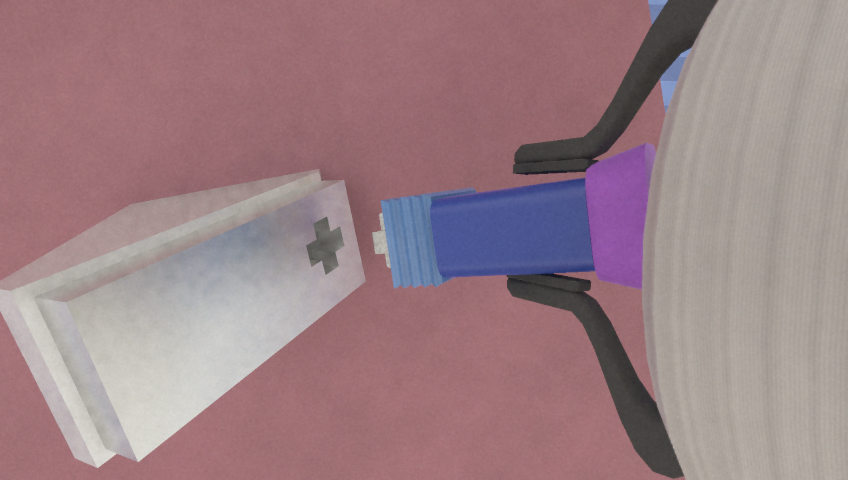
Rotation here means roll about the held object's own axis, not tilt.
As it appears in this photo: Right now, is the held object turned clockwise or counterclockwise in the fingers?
counterclockwise

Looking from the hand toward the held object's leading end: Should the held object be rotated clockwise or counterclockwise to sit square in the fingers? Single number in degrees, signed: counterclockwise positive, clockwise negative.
-7
